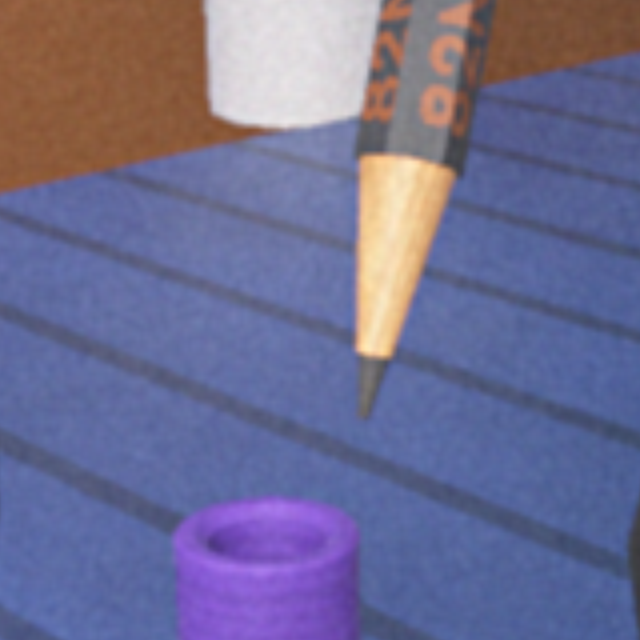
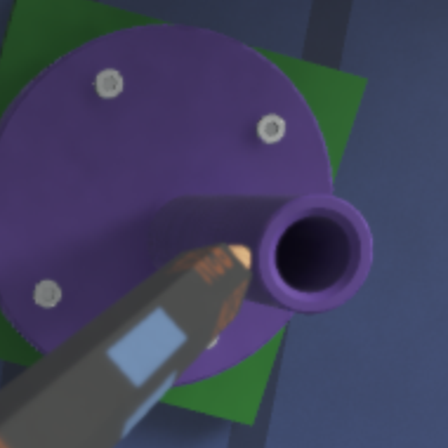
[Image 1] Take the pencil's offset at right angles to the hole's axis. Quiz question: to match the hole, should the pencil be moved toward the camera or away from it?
Toward it
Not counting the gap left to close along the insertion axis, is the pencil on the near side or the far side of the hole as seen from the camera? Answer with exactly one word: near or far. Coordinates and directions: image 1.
far
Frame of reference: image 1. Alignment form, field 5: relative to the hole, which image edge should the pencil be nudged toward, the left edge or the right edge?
Left edge
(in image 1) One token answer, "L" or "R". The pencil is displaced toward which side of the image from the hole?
R
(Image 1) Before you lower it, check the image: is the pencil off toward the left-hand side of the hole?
No
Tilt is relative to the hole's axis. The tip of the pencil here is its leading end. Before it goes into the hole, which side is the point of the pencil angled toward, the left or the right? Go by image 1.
It's angled toward the left.
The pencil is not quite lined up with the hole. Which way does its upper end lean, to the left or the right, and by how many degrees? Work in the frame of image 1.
To the right, 11.5°
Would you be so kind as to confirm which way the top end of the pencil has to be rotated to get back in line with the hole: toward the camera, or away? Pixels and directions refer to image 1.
Toward
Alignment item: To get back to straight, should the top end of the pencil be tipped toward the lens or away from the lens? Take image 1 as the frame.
The top end should be tipped 24.1° toward the lens.
